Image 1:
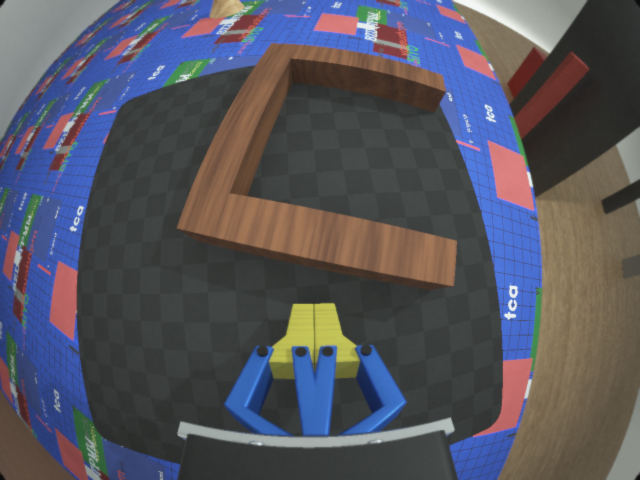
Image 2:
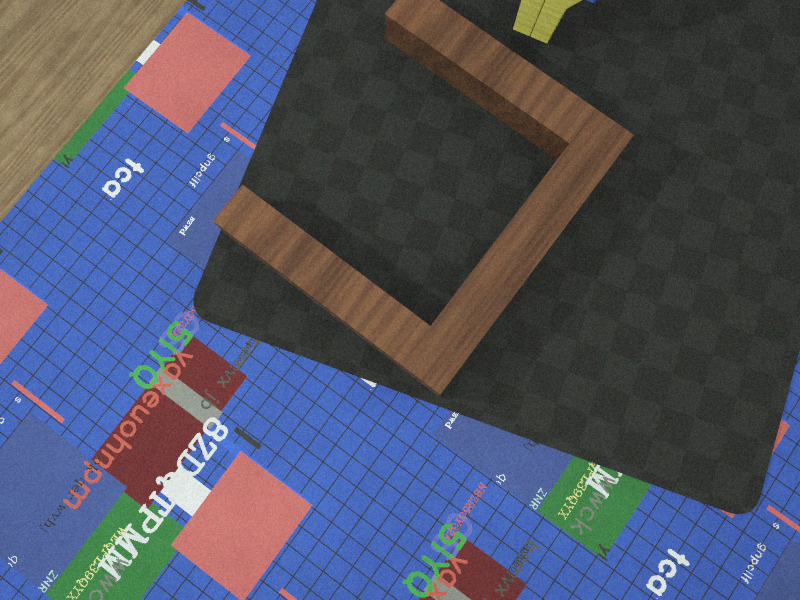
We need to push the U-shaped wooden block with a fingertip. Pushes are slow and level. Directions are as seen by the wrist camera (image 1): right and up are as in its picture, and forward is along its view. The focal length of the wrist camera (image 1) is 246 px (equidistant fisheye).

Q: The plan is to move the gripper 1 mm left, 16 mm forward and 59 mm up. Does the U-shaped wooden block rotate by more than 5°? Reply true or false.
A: false

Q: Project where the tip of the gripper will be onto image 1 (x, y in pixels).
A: [313, 199]

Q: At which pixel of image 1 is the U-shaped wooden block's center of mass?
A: [312, 128]

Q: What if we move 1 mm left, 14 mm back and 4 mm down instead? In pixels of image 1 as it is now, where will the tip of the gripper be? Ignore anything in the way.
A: [310, 331]
